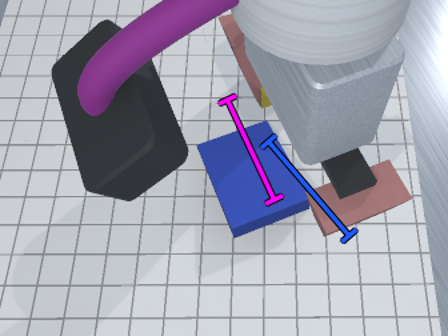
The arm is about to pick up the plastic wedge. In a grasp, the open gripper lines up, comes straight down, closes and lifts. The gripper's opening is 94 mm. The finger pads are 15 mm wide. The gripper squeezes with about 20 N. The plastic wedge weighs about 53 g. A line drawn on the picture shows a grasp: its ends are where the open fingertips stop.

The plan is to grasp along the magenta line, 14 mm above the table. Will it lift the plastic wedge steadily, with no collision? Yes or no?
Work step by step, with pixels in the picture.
Open fingertips: [227, 99] and [274, 199]
Way in: a finger hits the plastic wedge at [268, 205].
Answer: No
